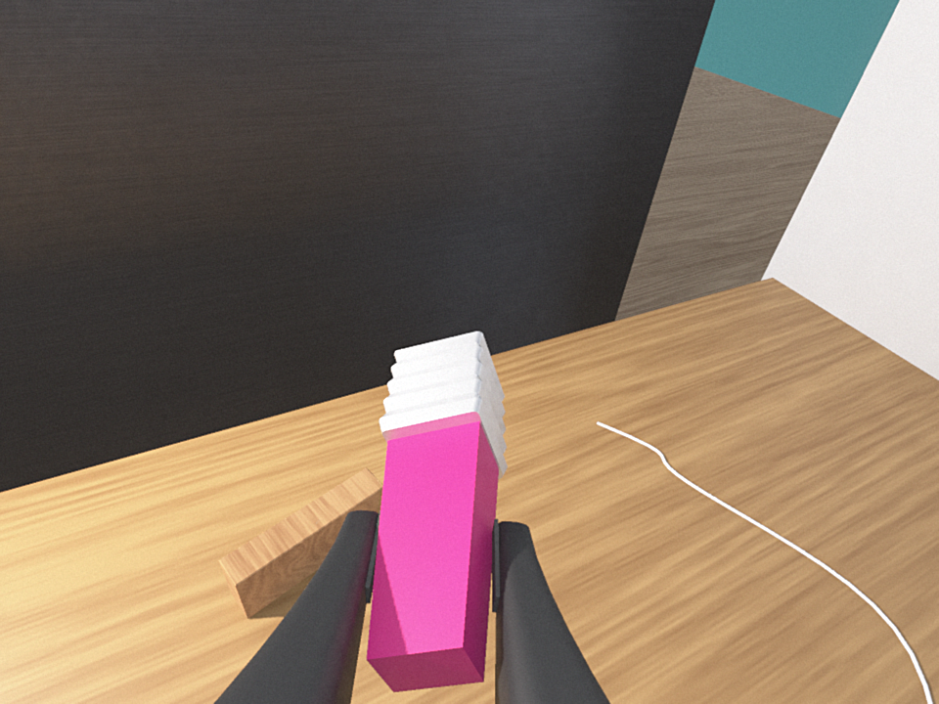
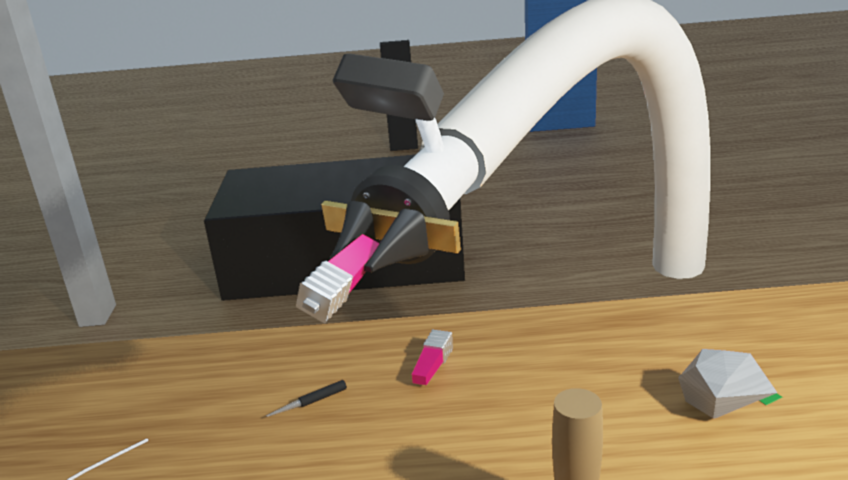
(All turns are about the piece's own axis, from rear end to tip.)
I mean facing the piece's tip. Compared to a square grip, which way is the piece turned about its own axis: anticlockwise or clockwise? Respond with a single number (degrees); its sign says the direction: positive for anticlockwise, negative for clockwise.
-22
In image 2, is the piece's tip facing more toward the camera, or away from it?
Toward
